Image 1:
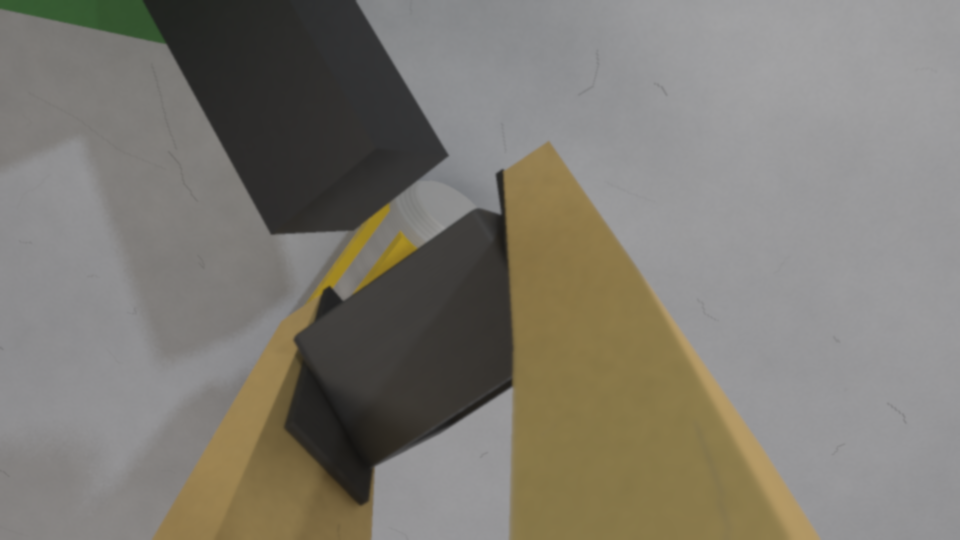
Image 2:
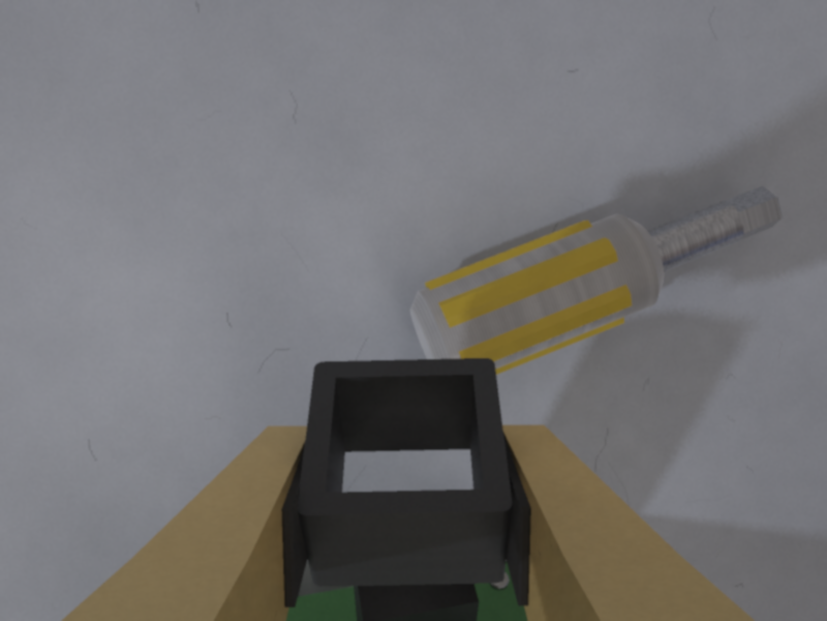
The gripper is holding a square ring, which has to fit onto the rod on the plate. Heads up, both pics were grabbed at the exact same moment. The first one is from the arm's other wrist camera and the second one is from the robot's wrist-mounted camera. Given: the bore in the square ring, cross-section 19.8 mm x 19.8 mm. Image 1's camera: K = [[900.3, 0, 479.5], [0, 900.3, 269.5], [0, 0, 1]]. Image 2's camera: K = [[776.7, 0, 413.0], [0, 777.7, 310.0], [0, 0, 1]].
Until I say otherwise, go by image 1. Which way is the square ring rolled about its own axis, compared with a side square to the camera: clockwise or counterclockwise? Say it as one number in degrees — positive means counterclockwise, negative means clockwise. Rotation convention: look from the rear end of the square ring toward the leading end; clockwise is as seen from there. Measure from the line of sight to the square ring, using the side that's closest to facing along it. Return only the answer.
+16

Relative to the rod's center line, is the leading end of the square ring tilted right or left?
Left

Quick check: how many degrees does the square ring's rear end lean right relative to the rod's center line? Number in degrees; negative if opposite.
+2

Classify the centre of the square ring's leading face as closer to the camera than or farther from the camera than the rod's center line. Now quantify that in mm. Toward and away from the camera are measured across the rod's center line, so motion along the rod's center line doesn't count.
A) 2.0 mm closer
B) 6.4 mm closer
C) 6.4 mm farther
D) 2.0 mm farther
D

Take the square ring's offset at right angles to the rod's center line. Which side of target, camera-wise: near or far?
Far.

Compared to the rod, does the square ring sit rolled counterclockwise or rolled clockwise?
Clockwise

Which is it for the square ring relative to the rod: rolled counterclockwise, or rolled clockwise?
Clockwise

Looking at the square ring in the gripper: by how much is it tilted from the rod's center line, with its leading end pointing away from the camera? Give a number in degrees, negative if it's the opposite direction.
-1

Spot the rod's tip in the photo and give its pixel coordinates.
[363, 193]

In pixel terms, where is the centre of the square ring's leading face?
[420, 275]

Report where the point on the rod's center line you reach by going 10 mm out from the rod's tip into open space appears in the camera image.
[403, 262]

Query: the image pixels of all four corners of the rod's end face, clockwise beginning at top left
[270, 234], [375, 148], [449, 155], [353, 230]

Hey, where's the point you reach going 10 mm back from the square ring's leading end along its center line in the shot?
[463, 344]

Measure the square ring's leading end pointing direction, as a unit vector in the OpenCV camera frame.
[-0.53, -0.83, 0.16]

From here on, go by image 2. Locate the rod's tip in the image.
[410, 559]

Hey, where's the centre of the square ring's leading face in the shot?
[407, 503]

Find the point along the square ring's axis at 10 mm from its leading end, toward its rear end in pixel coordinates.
[405, 461]

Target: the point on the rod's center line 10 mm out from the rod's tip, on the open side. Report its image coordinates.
[410, 524]

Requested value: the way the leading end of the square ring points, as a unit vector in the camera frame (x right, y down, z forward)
[0.02, 0.75, 0.66]

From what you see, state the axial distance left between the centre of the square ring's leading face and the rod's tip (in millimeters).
12.1

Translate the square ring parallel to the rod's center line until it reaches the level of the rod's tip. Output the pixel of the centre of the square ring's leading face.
[407, 547]

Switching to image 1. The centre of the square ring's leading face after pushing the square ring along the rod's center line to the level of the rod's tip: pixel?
[373, 194]

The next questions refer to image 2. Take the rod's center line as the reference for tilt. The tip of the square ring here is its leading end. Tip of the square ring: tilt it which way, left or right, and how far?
2° to the left

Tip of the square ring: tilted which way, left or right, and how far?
2° to the right
